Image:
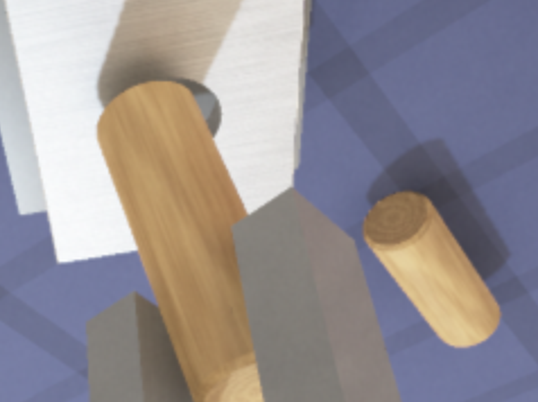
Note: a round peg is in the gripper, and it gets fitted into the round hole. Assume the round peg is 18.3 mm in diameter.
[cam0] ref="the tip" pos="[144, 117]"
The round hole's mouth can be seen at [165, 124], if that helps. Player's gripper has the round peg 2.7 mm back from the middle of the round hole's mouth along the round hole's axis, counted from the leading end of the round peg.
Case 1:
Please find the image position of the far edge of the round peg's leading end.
[150, 146]
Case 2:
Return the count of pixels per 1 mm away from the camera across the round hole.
4.2
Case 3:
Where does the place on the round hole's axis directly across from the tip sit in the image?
[167, 133]
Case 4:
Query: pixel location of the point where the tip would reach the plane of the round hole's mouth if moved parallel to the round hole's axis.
[141, 107]
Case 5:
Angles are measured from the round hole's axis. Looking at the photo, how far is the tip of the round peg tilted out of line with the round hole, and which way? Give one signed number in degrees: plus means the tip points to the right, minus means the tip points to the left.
-7°
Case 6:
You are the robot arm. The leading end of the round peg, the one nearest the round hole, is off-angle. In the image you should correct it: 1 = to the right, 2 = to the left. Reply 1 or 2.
1
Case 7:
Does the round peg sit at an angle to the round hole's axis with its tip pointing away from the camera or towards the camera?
towards
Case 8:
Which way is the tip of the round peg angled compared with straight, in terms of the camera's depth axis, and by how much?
Toward the camera, 6°
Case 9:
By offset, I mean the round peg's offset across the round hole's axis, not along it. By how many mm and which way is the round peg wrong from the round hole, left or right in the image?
3.4 mm left
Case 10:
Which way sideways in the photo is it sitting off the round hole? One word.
left
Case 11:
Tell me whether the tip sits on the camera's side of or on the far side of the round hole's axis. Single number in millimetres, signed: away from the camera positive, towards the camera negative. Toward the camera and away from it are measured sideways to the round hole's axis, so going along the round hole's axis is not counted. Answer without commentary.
-5.2
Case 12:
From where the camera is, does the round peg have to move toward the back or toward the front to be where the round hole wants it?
back
